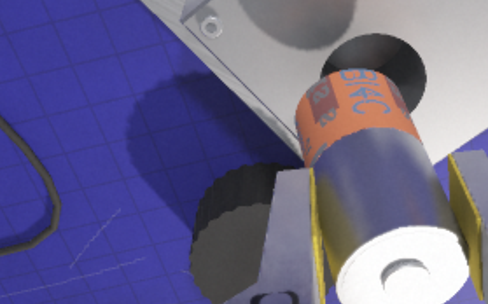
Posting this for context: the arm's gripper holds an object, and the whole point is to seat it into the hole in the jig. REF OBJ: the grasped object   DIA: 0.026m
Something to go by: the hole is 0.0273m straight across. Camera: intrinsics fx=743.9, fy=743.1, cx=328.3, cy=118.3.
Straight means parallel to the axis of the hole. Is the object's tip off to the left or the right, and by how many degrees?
The left, 5°

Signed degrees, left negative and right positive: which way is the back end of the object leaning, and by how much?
+5°

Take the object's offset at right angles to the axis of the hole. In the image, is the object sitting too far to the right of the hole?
No

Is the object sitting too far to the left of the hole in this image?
Yes

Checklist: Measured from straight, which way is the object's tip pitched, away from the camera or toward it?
The tip is pitched 10° toward the camera.

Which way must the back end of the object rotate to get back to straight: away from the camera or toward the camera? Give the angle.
Toward the camera, 10°

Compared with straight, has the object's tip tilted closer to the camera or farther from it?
Closer to the camera.
